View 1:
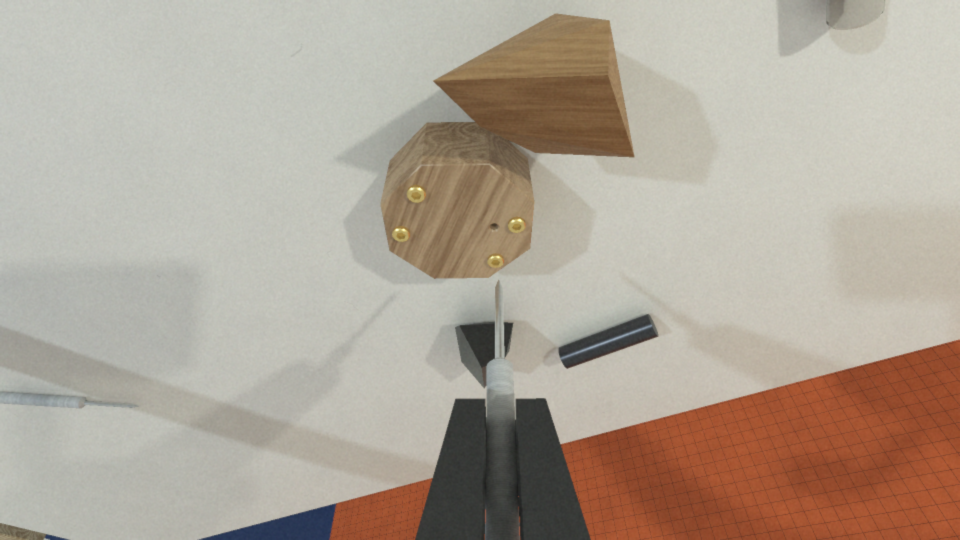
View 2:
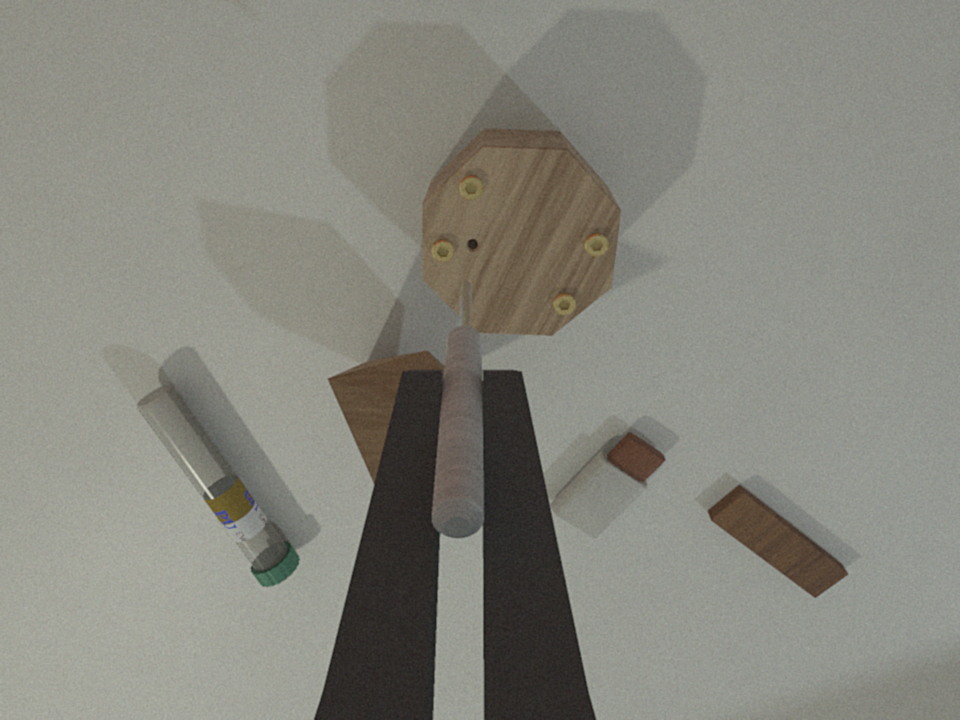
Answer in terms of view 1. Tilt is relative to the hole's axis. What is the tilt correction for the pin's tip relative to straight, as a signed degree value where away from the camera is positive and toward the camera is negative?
-2°
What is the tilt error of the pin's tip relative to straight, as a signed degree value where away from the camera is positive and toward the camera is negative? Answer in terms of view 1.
+2°
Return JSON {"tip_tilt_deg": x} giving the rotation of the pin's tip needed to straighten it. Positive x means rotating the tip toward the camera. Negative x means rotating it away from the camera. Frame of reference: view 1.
{"tip_tilt_deg": 2}
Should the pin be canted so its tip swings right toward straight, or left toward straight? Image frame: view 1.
Left
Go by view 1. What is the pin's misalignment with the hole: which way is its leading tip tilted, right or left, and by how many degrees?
Right, 2 degrees
